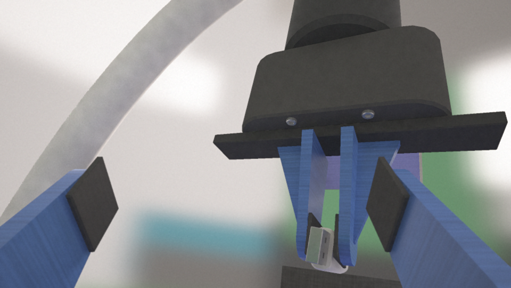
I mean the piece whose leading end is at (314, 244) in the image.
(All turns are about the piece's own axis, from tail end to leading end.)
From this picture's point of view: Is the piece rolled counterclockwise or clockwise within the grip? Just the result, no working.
Clockwise

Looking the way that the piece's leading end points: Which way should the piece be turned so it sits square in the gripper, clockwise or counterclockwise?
Clockwise

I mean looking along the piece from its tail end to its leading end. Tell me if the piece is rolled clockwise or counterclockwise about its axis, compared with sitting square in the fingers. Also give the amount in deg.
Counterclockwise, 6°
